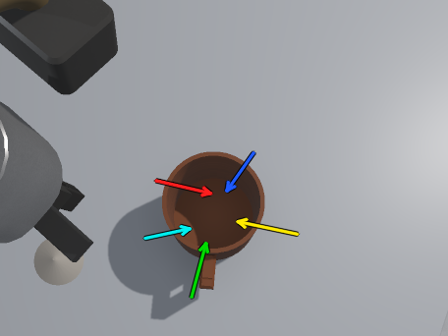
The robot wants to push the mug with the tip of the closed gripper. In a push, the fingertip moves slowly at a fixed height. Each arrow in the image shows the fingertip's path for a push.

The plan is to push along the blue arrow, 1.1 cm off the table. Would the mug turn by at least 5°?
No
